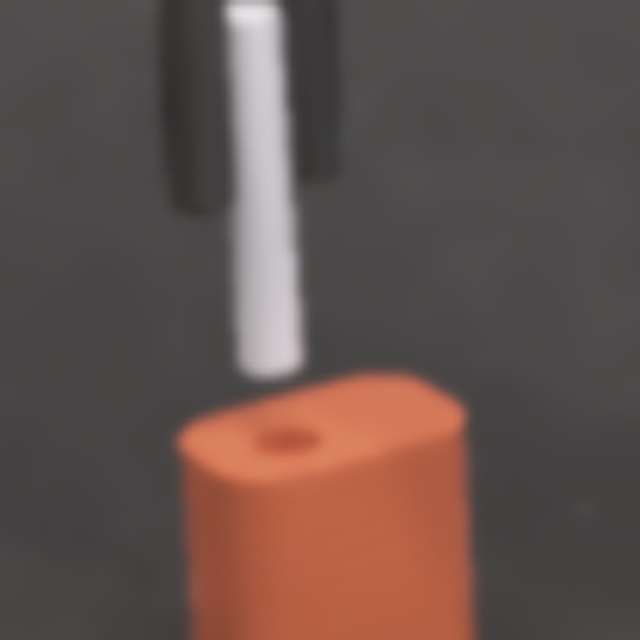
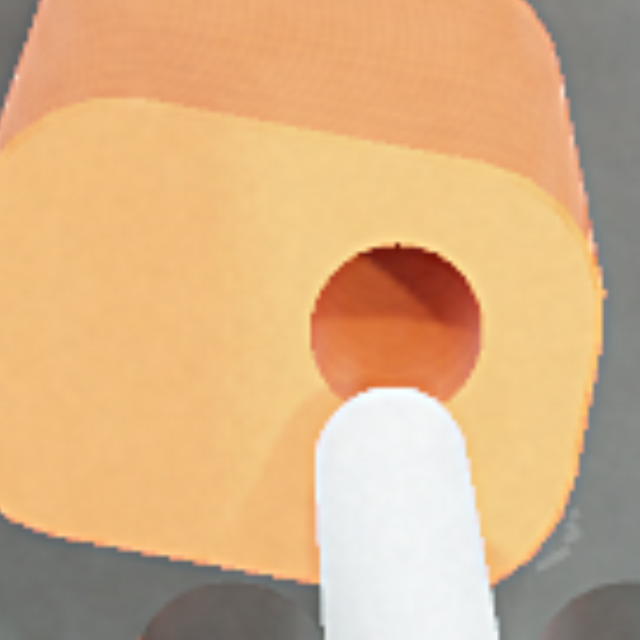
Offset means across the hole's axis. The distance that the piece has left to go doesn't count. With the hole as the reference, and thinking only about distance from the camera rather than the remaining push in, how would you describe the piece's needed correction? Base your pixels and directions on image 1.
Closer to the camera
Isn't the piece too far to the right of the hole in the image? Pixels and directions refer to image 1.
No
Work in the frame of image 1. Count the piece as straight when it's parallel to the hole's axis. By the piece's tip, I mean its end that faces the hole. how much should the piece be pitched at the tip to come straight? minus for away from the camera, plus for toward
+2.9°
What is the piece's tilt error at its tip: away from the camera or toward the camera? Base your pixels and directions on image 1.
The tip is off by 2.9° away from the camera.
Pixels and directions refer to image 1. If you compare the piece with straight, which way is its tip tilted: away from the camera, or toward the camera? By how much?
Away from the camera, 2.9 degrees
